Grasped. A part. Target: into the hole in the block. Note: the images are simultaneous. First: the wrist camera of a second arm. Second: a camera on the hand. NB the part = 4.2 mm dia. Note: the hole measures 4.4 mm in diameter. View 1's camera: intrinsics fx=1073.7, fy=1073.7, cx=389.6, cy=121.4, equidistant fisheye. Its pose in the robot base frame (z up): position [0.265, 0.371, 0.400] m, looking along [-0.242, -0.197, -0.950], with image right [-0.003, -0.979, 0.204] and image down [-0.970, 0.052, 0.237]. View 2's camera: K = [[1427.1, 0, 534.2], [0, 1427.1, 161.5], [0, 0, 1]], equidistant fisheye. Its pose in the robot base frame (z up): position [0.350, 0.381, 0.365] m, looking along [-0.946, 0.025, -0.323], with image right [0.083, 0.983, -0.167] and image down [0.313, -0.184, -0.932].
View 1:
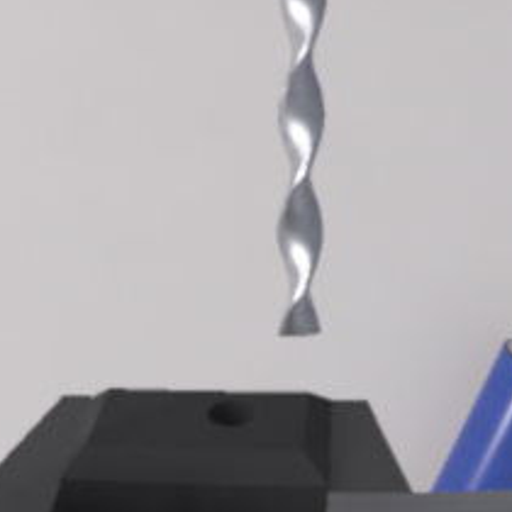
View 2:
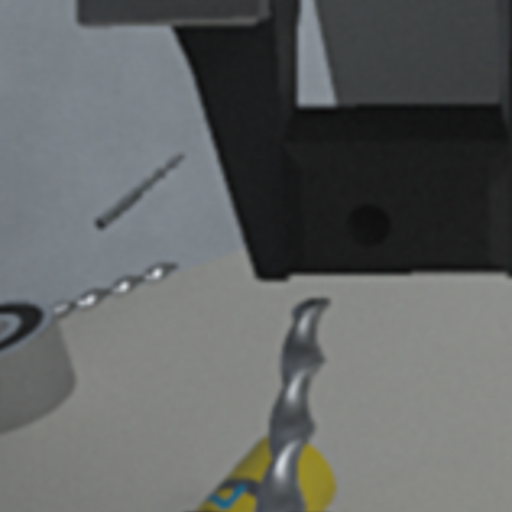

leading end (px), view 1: [299, 333]
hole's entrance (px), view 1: [232, 413]
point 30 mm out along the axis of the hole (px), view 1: [214, 79]
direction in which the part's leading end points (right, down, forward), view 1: [-0.02, 0.99, 0.10]
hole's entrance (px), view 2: [368, 225]
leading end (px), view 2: [311, 307]
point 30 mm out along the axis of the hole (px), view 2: [356, 347]
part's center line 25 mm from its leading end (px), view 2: [286, 467]
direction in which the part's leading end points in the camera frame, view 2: [-0.05, -0.45, 0.89]
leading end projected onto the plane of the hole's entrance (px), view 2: [314, 290]
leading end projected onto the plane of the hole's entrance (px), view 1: [300, 375]

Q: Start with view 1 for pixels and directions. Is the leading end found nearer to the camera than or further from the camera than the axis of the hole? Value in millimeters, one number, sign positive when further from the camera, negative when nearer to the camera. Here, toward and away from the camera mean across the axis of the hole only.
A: 6

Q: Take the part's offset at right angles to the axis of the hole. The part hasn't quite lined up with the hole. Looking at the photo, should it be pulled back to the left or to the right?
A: It should be pulled back to the left.

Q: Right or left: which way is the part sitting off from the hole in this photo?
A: right

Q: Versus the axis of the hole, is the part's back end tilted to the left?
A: no

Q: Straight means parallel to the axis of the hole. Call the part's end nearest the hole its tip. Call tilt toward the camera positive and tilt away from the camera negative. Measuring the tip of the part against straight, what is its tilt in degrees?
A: +10°

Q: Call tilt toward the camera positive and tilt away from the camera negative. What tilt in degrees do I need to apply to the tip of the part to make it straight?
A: -10°
